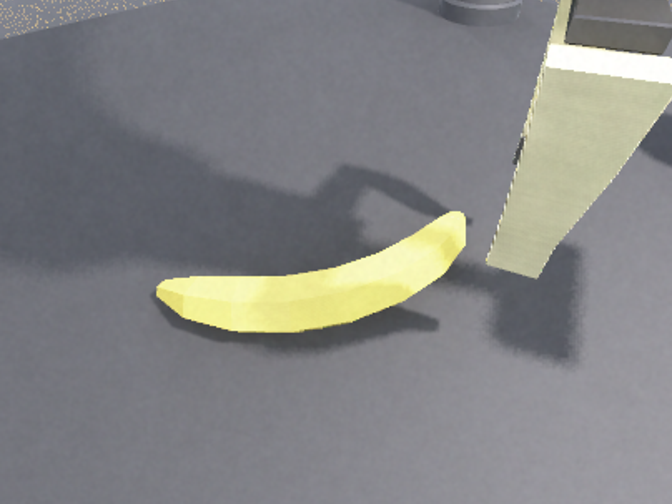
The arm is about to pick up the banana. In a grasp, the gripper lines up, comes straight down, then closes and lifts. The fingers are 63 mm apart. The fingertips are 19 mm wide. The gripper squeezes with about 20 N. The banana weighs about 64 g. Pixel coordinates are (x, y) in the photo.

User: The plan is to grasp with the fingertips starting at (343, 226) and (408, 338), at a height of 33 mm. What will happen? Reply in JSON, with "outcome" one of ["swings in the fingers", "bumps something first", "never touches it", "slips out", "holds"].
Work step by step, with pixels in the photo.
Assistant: Way in: clear.
Between the pads: nothing. They close 8 mm short of it.
Answer: {"outcome": "never touches it"}
